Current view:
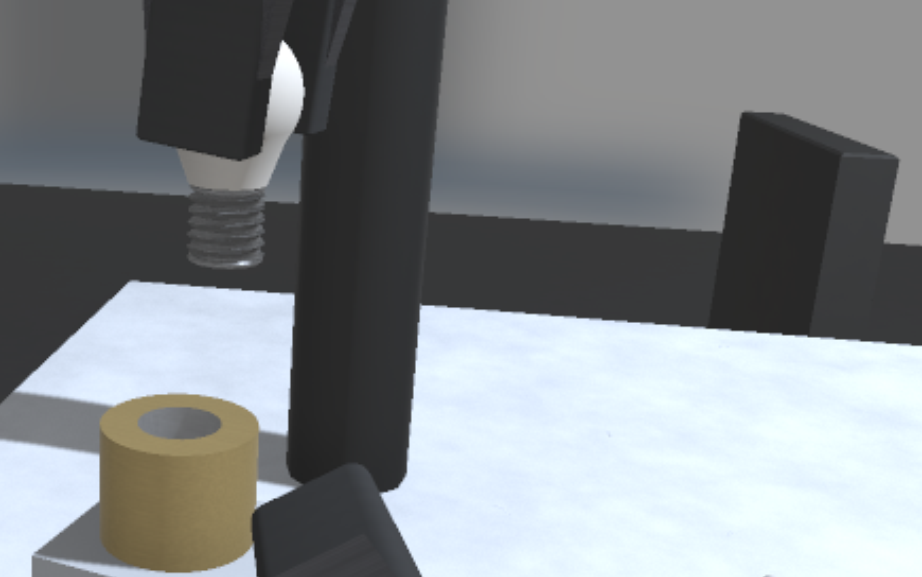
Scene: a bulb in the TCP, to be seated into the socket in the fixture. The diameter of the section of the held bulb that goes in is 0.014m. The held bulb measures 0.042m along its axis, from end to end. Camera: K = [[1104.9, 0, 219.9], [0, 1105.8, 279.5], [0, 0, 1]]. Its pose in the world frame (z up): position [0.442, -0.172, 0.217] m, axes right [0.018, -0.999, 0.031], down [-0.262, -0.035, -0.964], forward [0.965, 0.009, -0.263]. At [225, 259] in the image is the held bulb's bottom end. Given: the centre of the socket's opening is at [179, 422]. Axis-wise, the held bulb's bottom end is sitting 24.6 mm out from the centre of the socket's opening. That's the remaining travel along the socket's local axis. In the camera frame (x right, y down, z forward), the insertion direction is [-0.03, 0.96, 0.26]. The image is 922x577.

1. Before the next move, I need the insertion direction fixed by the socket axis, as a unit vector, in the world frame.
[0.00, 0.00, -1.00]

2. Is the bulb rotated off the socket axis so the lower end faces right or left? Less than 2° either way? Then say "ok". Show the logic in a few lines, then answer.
Lower end at [225, 259]
10 mm back along its center line: [226, 205]
If it were straight, that would be at [226, 205]
The difference has a component of 0.0 px right
At about 5.63 px/mm, that's 0.0 / 5.63 = 0.0 mm
Its upper end leans asin(0.0 / 10) = 0° that way
=> ok

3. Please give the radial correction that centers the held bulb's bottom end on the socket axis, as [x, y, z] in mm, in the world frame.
[-17.0, 6.7, 0.0]

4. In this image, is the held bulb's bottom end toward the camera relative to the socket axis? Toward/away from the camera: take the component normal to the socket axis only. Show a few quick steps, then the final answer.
Lower end at [225, 259], socket at [179, 422]
Gap along the axis ≈ 24.6 mm
Pushed straight in, it lands at [220, 388]
Its miss has a component of 35.1 px away from the camera
Scale that way ≈ 2.09 px/mm
Offset = 35.1 / 2.09 = 16.8 mm
=> No

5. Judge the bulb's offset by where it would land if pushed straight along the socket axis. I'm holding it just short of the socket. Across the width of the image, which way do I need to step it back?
To the left.

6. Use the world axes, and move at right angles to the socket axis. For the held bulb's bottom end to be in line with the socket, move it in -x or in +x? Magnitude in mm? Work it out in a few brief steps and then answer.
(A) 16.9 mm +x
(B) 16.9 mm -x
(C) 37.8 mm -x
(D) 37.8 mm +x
Move right ≈ -7.2 mm, along [0.02, -1.00, 0.00]
Move away from the camera ≈ -16.8 mm, along [1.00, 0.02, 0.00]
x: -7.2 × 0.02 + -16.8 × 1.0 = -16.9 mm
=> B

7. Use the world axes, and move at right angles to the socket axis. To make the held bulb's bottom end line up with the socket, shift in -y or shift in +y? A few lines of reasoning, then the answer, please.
Move right ≈ -7.2 mm, along [0.02, -1.00, 0.00]
Move away from the camera ≈ -16.8 mm, along [1.00, 0.02, 0.00]
y: -7.2 × -1.0 + -16.8 × 0.02 = 6.9 mm
=> +y

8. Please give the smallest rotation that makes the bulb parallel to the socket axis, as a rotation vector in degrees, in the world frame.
[0, 0, 0]
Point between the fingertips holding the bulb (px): [238, 134]
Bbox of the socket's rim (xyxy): [137, 406, 221, 439]
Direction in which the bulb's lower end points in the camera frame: [-0.03, 0.96, 0.26]
